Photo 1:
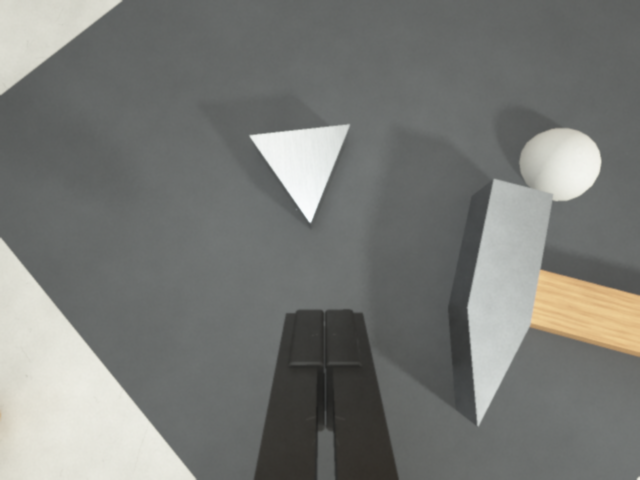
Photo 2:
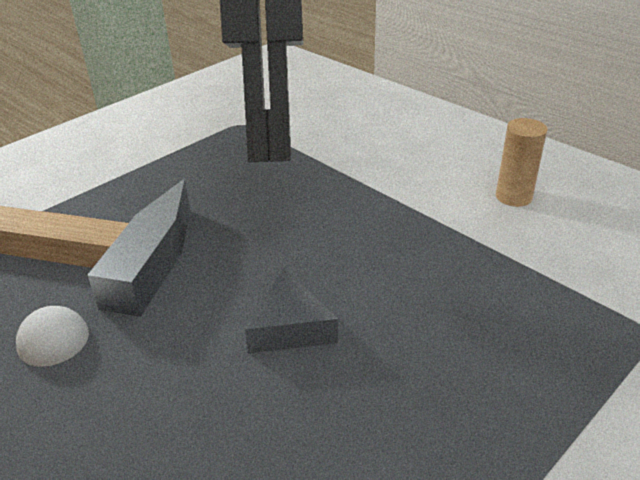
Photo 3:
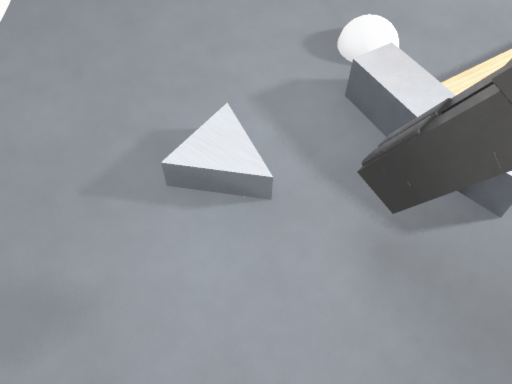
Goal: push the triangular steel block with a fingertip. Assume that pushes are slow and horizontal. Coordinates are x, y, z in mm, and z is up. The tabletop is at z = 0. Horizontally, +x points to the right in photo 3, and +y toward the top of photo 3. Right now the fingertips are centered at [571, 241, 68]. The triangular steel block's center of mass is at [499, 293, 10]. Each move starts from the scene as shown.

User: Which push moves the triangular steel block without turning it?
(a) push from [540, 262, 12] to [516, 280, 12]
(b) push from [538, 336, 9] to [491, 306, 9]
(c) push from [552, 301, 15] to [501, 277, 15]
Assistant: (a)
